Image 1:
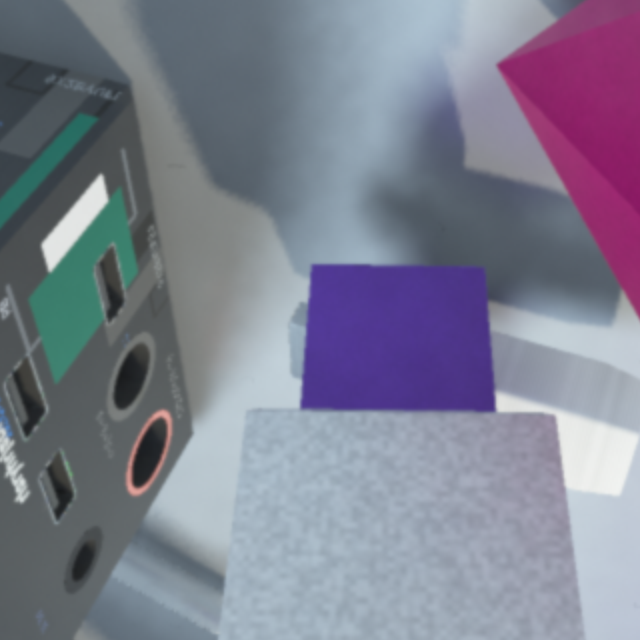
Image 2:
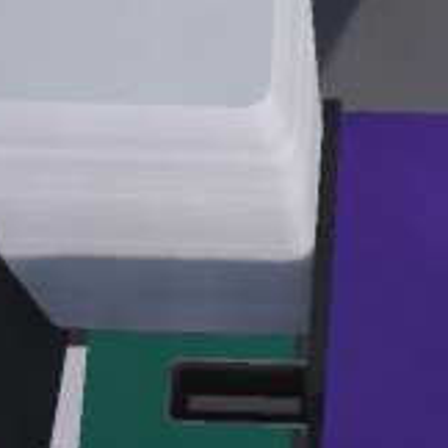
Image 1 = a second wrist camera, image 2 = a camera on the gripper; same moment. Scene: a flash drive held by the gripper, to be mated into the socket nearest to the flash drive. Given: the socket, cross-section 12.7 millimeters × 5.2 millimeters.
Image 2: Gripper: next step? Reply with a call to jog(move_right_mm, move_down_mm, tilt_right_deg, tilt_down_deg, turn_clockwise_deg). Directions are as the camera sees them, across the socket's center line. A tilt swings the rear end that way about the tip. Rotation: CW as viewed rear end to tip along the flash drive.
jog(0.2, -0.1, 0, 0, 0)
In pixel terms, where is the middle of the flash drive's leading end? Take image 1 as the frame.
(295, 339)
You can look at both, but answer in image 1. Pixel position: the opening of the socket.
(110, 285)
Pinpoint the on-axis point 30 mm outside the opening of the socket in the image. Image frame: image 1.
(298, 340)
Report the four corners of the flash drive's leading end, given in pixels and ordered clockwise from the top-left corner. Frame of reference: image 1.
(300, 300), (303, 354), (290, 377), (287, 323)
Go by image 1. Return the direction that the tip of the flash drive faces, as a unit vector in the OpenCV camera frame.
[-0.95, -0.25, 0.21]
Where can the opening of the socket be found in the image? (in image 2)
(244, 392)
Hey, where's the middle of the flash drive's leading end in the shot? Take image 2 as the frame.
(208, 304)
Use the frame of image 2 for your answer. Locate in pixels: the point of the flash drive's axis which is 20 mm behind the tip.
(174, 215)
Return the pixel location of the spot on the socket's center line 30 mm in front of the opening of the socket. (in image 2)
(210, 301)
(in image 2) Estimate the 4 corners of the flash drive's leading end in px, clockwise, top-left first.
(124, 270), (296, 275), (294, 338), (119, 333)
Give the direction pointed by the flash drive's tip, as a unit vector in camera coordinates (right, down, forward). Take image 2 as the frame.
[-0.01, 0.30, 0.95]
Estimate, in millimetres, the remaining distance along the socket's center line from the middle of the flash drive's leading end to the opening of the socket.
29.5 mm
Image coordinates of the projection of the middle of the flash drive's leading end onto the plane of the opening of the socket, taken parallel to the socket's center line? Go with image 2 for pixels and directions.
(242, 393)
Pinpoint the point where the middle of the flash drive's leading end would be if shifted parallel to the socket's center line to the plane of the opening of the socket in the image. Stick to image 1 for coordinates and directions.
(110, 284)
